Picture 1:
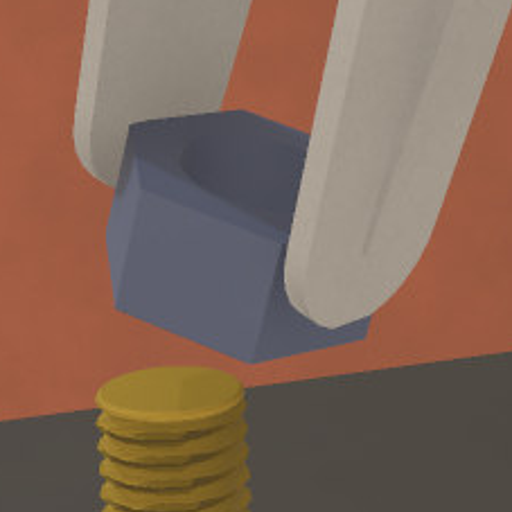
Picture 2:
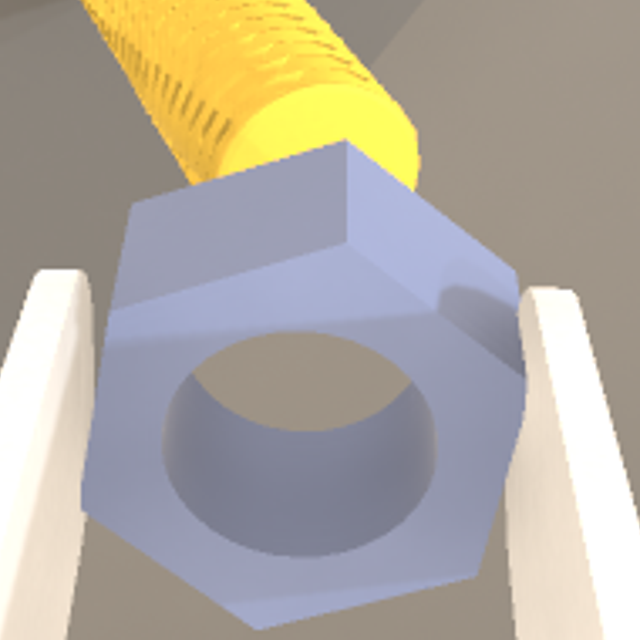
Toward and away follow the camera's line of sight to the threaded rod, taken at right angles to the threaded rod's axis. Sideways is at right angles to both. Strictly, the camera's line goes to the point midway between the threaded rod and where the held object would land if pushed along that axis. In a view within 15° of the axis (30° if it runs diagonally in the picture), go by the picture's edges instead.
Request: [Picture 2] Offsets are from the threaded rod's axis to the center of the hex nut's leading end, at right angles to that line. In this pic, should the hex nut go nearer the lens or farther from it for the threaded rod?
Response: Nearer
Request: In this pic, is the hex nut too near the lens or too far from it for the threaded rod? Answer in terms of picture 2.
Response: Too far
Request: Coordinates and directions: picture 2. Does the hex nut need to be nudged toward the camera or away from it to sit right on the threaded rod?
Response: Toward it
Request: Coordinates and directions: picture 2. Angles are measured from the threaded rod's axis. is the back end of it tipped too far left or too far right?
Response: left
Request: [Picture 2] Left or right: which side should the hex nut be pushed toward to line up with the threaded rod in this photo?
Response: right
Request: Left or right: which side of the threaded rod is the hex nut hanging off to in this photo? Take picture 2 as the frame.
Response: left
